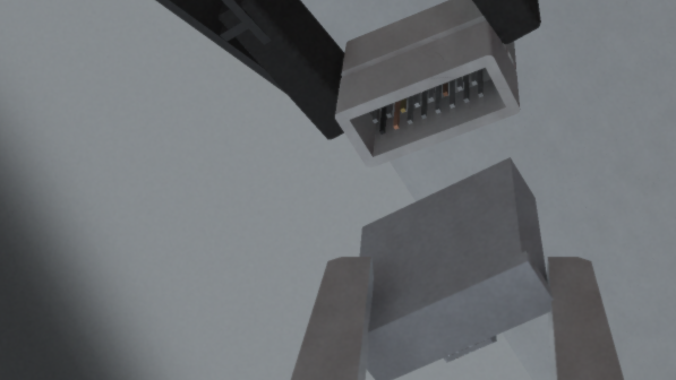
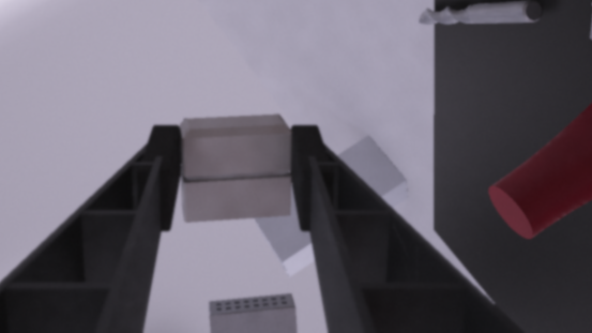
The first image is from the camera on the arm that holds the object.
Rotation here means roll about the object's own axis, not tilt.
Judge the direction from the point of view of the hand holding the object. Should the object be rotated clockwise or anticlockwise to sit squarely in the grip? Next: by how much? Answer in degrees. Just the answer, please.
clockwise, 28°
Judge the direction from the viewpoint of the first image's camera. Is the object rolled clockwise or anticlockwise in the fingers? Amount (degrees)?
anticlockwise, 28°
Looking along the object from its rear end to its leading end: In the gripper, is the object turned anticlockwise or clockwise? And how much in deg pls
anticlockwise, 28°
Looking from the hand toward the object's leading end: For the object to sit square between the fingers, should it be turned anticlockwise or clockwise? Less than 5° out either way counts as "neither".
clockwise
